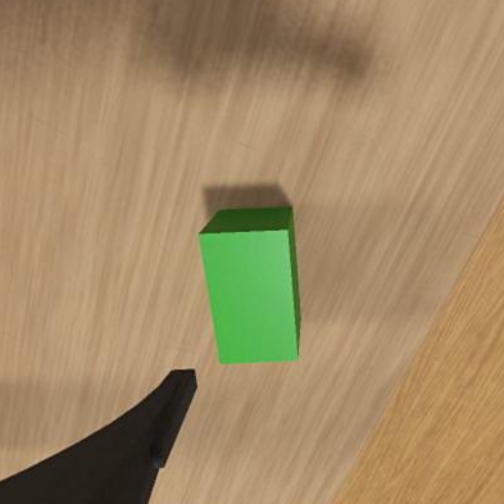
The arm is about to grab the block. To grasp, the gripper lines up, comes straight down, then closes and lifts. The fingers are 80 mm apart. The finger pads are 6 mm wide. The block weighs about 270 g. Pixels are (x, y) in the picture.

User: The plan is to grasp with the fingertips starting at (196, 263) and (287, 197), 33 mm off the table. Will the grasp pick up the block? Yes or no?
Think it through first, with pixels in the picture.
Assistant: Way in: clear.
The fingers overlap it by 25 mm from their tips.
They meet a corner or a slope.
That's too steep for friction to hold.
Answer: No
